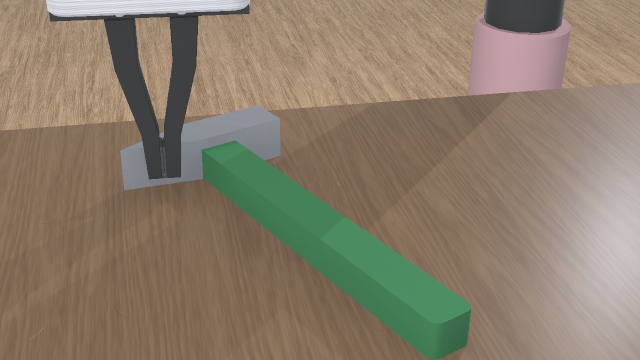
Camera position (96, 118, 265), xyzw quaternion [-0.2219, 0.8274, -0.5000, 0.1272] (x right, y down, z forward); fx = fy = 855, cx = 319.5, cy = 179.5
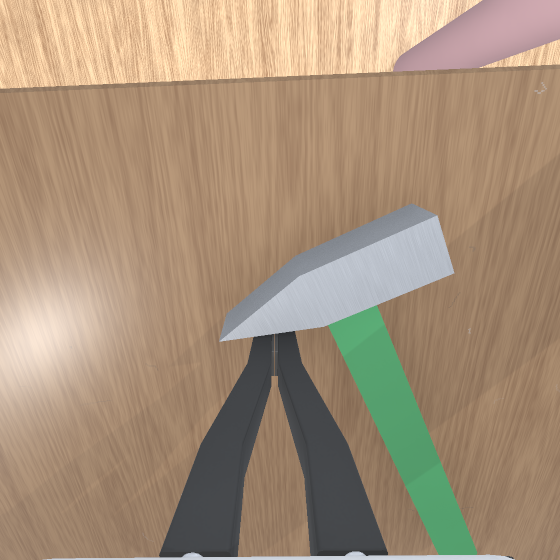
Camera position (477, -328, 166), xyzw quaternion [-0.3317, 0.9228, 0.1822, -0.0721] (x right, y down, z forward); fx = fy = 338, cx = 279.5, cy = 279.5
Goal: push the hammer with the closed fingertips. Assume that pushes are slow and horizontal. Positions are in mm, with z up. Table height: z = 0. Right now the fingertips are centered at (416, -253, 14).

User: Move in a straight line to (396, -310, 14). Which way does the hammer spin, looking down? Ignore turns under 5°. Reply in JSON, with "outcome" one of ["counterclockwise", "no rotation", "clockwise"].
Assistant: {"outcome": "no rotation"}

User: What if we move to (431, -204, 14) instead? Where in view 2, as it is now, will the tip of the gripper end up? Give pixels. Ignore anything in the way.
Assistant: (198, 383)

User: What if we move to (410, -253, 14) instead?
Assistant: (284, 344)

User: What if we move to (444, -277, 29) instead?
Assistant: (261, 287)

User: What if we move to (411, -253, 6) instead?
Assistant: (282, 336)
